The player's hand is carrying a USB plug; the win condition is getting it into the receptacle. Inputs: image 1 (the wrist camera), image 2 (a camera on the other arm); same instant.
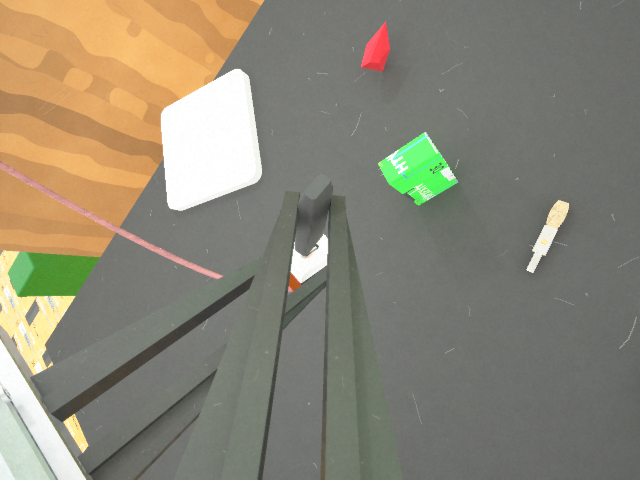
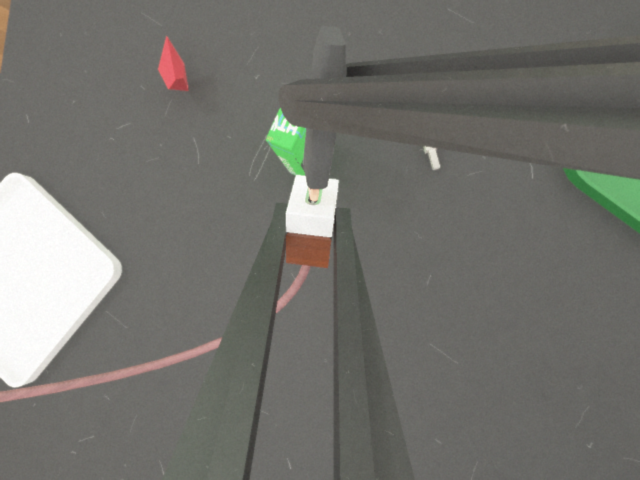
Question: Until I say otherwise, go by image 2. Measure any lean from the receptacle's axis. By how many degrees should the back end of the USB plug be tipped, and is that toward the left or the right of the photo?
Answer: 3°, toward the left.
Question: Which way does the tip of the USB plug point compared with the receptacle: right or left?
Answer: Left
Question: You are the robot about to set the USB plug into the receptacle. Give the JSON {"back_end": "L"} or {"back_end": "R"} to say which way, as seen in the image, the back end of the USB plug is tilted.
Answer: {"back_end": "R"}
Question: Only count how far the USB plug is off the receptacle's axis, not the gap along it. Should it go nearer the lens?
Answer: No
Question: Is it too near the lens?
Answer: Yes
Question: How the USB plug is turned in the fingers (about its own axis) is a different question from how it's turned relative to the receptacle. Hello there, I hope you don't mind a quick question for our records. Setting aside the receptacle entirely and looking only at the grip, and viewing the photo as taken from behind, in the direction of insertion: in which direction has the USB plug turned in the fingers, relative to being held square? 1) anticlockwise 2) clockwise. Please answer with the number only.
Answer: 2
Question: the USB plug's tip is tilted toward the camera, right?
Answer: no
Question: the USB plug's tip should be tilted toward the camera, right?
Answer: yes
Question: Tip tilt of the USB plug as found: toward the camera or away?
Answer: As found, the tip is tilted 6° away from the camera.
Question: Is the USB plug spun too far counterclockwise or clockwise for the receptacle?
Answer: Counterclockwise
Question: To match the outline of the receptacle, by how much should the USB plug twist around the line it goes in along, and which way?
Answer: Clockwise, 15°.
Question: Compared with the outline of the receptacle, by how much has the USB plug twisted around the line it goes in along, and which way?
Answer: Anticlockwise, 15°.
